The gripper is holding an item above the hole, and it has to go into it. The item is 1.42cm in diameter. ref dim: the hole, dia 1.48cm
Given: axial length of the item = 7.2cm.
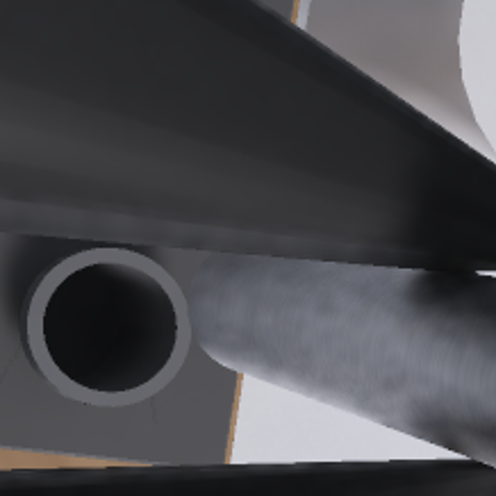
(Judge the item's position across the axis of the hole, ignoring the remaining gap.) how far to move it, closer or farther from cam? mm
closer, 6.0 mm
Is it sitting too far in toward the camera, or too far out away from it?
Too far out away from it
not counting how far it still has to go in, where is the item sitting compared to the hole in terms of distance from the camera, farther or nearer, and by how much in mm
farther, 6.0 mm
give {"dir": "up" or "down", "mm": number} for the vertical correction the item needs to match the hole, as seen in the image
{"dir": "down", "mm": 3.6}
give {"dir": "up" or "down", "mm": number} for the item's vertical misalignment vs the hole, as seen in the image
{"dir": "up", "mm": 3.6}
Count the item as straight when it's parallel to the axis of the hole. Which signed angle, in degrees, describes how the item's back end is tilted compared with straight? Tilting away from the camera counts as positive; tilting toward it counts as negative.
-2.6°
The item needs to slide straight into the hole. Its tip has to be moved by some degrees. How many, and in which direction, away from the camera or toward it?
2.6 degrees, toward the camera.
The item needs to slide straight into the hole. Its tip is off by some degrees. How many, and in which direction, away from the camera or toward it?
2.6 degrees, away from the camera.
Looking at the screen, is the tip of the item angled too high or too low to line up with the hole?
Too high
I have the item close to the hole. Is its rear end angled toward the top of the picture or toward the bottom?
Bottom
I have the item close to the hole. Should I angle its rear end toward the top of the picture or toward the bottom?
Top
